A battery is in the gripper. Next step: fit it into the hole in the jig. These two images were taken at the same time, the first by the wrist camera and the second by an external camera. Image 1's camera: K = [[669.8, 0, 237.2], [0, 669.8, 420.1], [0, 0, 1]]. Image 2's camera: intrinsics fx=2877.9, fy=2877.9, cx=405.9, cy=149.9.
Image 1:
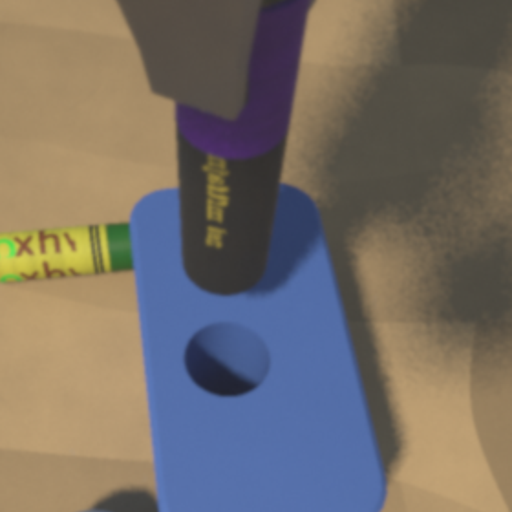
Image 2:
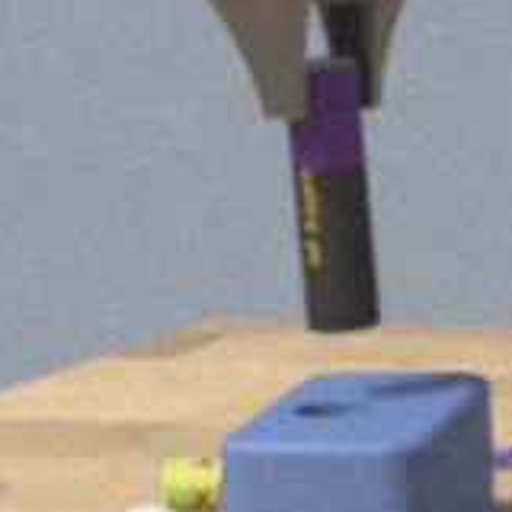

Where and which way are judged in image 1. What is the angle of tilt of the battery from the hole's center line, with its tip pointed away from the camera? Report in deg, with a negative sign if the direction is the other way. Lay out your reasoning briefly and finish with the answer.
If it were straight, the battery would be seen about 38° from end-on
It's seen about 34° from end-on
Its upper end leans 38 - 34 = 4° toward the camera, so its tip points away from the camera
=> 4
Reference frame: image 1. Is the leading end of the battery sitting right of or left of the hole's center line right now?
left
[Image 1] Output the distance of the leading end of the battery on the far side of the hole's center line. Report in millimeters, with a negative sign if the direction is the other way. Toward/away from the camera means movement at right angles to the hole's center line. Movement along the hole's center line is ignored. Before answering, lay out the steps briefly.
Image 1: tip at [224, 259], hole at [227, 358]
Image 2: tip at [344, 325], hole at [332, 409]
Let g be the gap along the axis, d the offset away from image 1's camera, and s the offset to the right in image 1
s ≈ -2.9 mm
In image 1 it looks 20.8 mm out along the axis: 0.5 g + 0.86 d + 0.02 s = 20.8
In image 2 it looks 20.1 mm out along the axis: 0.98 g + 0.16 d - 0.08 s = 20.1
Solving: g = 18.0 mm, d = 13.8 mm
=> 13.8
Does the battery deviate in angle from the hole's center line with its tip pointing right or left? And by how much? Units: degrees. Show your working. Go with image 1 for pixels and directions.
Tip at [224, 259]
30 mm back along its center line: [230, 160]
If it were straight, that would be at [234, 149]
The difference has a component of 2.8 px left
At about 5.81 px/mm, that's 2.8 / 5.81 = 0.5 mm
Its upper end leans asin(0.5 / 30) = 1° that way, so its tip points right
=> right, 1 degree
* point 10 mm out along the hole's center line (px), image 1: [230, 335]
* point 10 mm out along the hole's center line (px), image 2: [331, 368]
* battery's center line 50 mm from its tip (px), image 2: [325, 124]
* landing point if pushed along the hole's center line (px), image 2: [347, 398]
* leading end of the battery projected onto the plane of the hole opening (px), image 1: [220, 307]
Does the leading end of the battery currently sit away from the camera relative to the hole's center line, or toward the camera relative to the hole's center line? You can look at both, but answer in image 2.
away
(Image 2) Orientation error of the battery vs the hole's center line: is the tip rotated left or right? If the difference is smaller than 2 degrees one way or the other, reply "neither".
right
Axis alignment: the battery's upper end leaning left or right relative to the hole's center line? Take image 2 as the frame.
left
